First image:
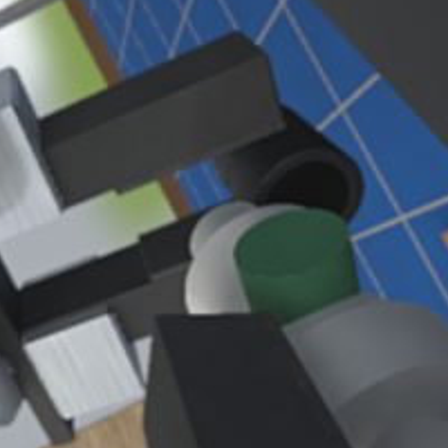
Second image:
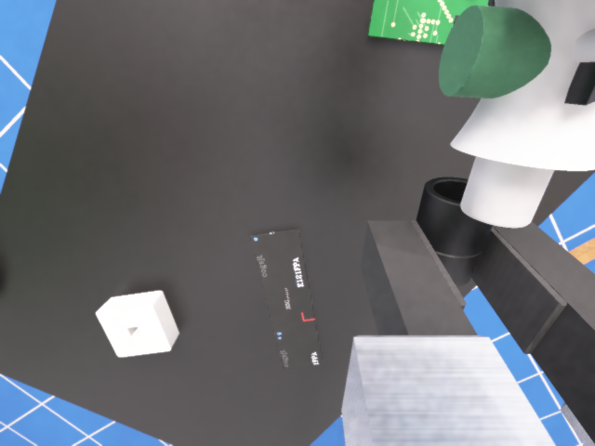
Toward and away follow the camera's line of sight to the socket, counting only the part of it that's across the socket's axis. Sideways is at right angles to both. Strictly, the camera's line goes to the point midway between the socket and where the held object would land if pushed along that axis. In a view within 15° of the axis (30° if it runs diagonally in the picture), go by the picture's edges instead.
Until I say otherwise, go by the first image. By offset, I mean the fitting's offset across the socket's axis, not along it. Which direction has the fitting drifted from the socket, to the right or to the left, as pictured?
It has drifted to the left.
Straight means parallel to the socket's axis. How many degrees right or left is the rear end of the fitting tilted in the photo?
4° right.
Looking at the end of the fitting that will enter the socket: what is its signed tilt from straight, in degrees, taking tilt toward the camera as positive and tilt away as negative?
4°
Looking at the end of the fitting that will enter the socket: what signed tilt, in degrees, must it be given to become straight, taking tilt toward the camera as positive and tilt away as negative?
-4°
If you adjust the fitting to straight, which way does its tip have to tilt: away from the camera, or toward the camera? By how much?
Away from the camera, 4 degrees
